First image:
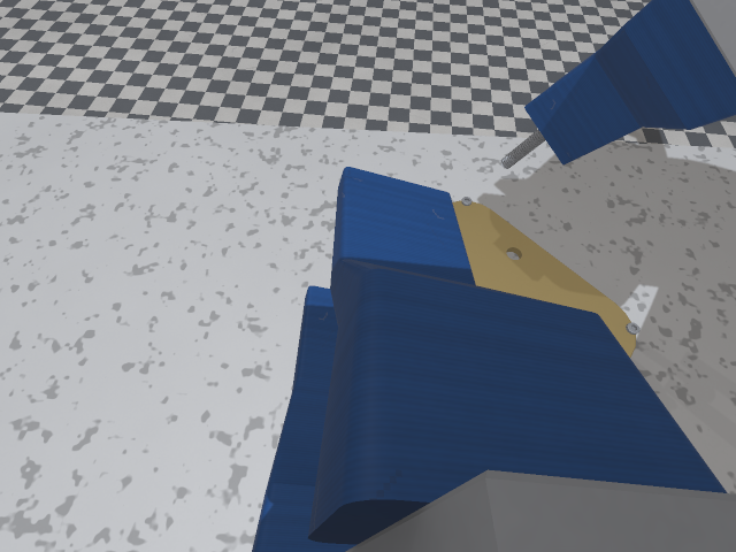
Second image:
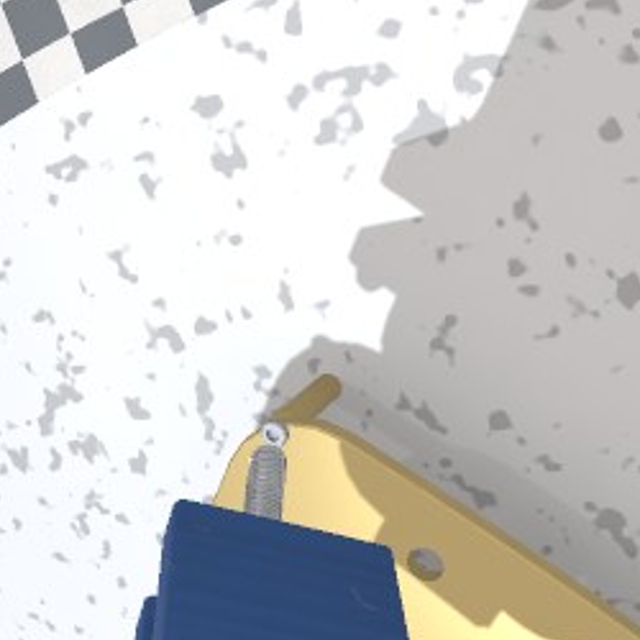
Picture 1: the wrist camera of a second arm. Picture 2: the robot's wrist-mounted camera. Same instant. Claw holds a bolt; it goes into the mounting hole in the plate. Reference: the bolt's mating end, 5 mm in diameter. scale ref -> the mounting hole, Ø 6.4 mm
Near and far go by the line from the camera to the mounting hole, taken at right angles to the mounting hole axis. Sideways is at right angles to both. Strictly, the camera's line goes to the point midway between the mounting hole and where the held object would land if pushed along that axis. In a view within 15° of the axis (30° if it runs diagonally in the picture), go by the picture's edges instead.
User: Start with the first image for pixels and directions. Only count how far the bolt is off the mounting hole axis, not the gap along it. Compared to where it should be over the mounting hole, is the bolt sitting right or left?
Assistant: left
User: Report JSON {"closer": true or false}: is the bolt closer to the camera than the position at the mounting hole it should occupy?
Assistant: {"closer": false}
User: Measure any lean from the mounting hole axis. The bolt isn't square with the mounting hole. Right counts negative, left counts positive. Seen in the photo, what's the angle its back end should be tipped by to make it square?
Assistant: 23°
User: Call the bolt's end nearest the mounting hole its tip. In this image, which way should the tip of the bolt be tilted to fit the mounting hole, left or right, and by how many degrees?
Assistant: Right, 23 degrees
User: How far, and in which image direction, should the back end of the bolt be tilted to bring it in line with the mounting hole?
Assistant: 23° to the left
